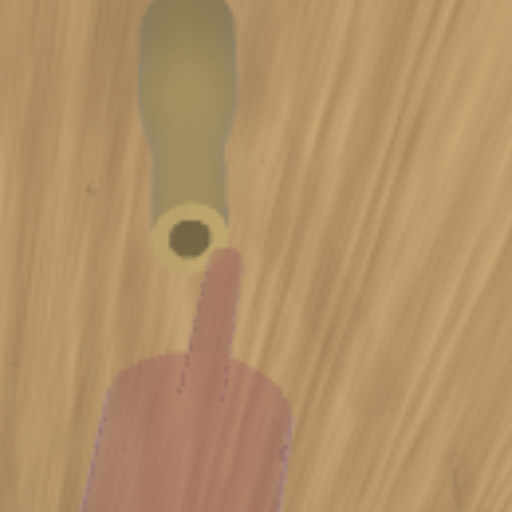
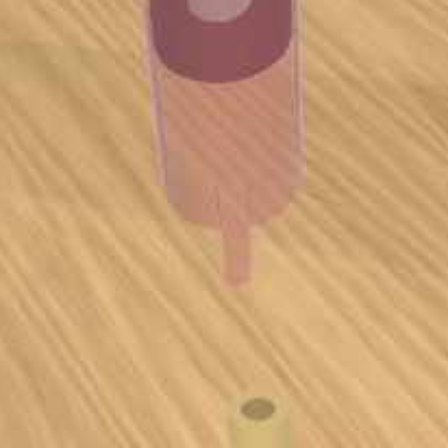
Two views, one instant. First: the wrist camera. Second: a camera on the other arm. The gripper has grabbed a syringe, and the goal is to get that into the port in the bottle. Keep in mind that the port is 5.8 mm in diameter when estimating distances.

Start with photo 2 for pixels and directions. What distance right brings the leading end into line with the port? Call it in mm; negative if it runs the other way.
1.9
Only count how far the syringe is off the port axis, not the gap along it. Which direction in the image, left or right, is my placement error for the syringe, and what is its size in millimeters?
Left, 1.9 mm
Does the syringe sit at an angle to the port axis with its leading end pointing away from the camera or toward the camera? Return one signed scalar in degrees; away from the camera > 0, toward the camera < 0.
15
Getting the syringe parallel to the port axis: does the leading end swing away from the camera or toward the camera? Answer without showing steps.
Toward
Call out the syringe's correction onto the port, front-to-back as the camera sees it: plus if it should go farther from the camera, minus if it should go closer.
-10.0 mm
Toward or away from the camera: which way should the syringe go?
Toward the camera
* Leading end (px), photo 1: (225, 260)
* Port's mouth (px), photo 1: (189, 239)
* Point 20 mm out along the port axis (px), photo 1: (191, 326)
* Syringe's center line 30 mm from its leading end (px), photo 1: (189, 459)
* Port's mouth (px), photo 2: (258, 409)
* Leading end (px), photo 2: (238, 275)
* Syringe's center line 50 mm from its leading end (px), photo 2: (223, 51)
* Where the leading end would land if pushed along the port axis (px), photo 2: (244, 371)
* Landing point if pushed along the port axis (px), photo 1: (222, 172)
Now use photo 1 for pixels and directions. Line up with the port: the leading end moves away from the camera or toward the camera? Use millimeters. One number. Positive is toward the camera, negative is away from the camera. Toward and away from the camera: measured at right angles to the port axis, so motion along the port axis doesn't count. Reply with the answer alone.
-9.2
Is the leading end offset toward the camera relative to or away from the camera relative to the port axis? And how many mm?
Toward, 9.2 mm
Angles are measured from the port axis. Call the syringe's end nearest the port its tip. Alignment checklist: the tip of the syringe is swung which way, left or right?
right
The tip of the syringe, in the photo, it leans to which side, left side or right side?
right
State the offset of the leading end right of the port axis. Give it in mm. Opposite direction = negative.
4.5
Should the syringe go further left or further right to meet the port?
left
